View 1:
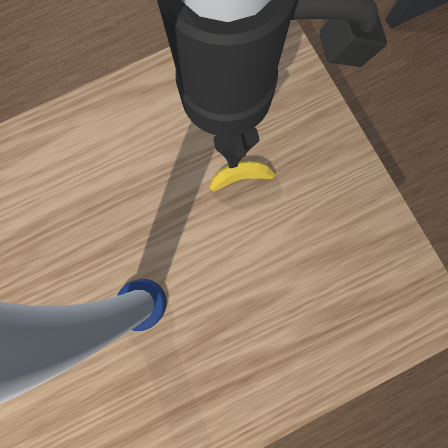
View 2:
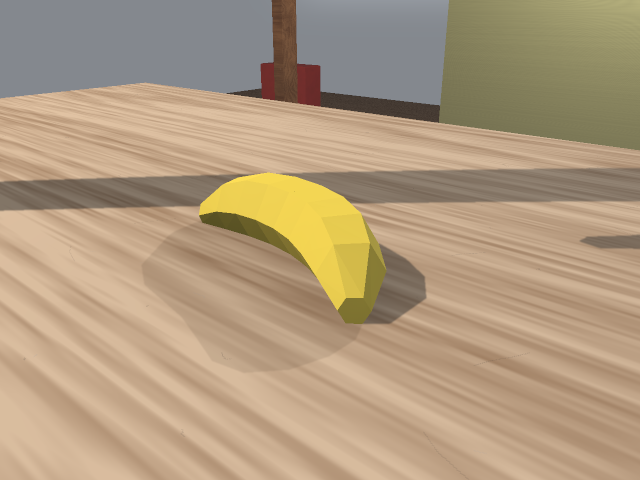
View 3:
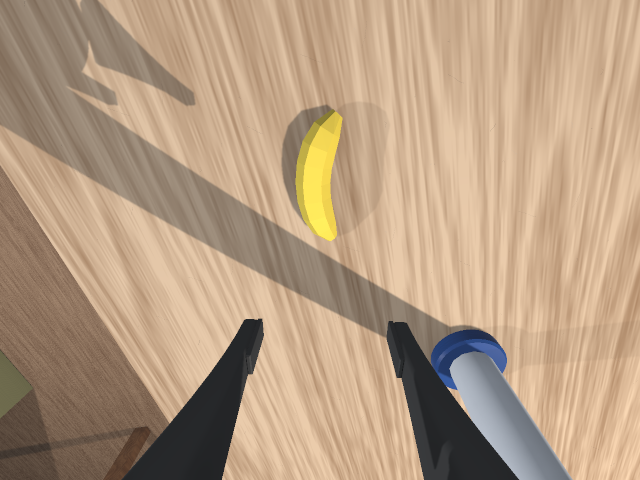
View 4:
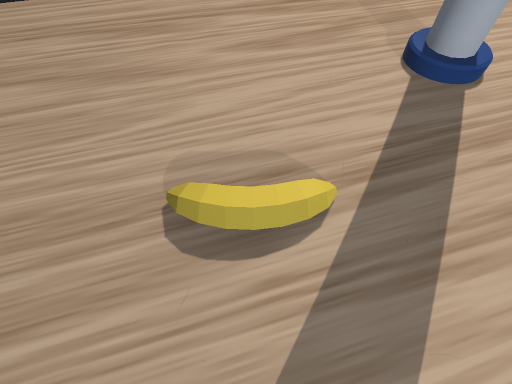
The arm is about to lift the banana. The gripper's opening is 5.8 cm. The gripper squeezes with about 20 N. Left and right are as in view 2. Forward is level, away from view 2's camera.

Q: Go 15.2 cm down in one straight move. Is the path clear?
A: Yes.
